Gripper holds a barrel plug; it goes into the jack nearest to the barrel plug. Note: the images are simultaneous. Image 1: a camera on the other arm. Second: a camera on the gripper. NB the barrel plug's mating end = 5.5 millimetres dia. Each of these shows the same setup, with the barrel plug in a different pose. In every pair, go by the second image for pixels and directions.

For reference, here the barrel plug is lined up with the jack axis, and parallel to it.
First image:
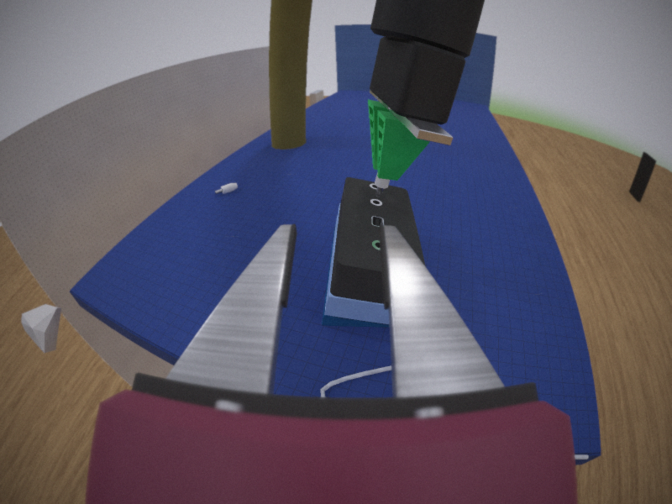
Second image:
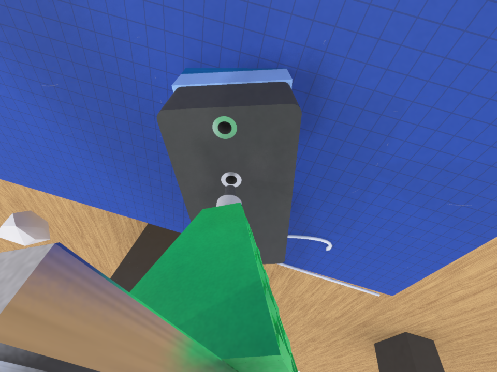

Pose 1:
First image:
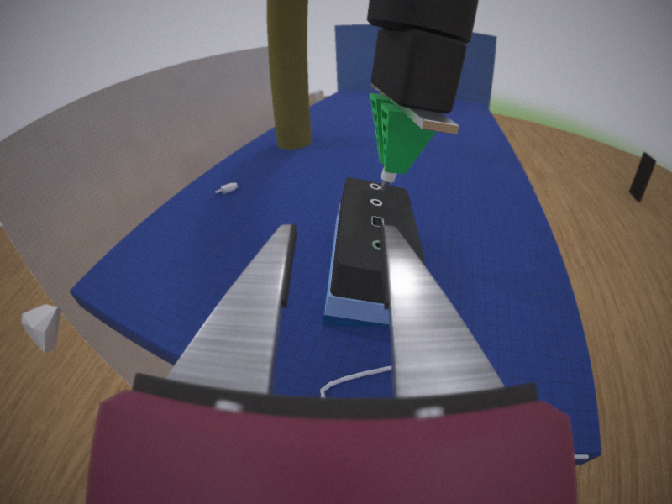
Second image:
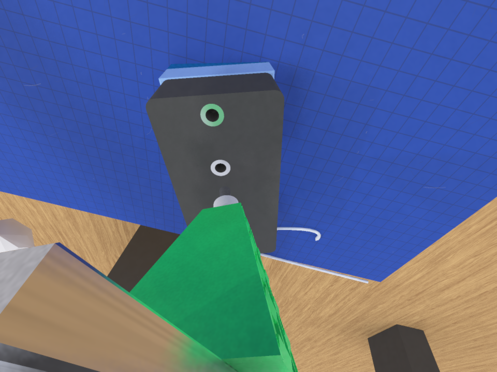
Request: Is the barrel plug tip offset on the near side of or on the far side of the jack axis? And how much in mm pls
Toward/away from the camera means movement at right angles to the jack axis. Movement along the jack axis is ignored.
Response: 3.0 mm to the far side
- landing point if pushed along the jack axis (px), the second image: (224, 172)
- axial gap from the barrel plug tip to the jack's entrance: 14.3 mm
